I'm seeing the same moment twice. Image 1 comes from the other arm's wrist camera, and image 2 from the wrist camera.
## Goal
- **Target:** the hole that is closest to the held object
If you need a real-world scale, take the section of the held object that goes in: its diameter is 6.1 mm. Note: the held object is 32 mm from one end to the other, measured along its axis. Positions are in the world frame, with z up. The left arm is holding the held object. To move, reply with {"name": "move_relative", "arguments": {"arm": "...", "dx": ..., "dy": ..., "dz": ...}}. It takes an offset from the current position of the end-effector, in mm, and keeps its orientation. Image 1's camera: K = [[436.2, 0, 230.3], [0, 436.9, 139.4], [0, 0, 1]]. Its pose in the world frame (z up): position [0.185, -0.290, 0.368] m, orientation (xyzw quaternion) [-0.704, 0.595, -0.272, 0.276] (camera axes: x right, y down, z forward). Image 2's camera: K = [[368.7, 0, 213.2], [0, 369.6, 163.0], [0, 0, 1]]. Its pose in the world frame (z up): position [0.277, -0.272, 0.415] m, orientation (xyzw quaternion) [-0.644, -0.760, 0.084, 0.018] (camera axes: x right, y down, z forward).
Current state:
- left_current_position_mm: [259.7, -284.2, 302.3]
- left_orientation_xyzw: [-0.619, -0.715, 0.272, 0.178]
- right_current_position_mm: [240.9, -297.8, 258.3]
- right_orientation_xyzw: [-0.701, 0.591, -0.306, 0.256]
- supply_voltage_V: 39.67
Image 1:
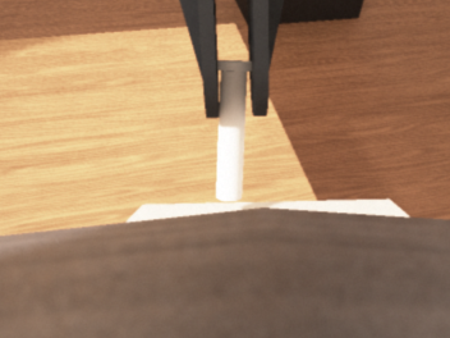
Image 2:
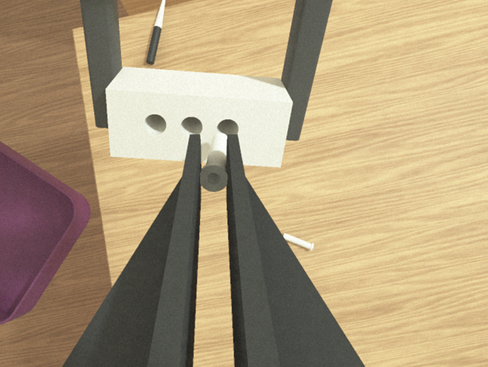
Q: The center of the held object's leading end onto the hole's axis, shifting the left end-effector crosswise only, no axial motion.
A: {"name": "move_relative", "arguments": {"arm": "left", "dx": -2.5, "dy": 2.5, "dz": 1.3}}

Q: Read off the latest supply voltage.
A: 39.67 V

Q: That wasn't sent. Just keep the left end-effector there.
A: {"name": "move_relative", "arguments": {"arm": "left", "dx": 0.0, "dy": 0.0, "dz": 0.0}}
